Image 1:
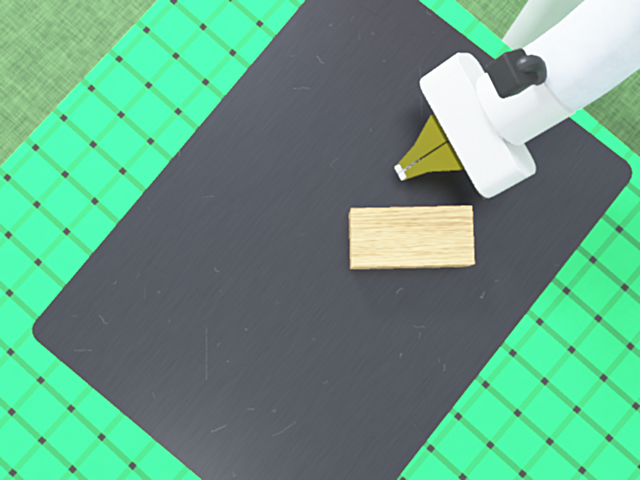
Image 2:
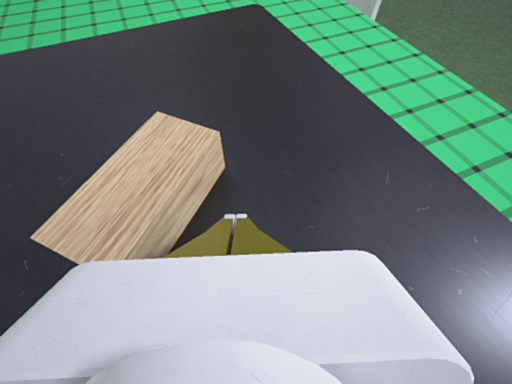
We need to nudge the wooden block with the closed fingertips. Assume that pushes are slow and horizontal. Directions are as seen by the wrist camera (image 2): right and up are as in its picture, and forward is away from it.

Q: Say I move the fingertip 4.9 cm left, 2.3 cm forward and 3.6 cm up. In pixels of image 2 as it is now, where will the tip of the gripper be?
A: (173, 174)

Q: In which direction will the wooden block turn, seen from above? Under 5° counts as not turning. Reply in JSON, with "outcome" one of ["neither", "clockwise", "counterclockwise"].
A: {"outcome": "counterclockwise"}

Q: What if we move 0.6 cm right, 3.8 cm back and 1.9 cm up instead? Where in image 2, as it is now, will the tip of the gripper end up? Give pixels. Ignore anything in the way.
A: (241, 198)

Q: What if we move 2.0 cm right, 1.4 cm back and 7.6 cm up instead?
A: (266, 104)

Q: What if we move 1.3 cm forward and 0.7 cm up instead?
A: (237, 213)

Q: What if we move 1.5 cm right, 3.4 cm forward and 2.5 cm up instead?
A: (257, 188)

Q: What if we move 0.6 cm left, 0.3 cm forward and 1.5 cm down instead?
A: (227, 247)
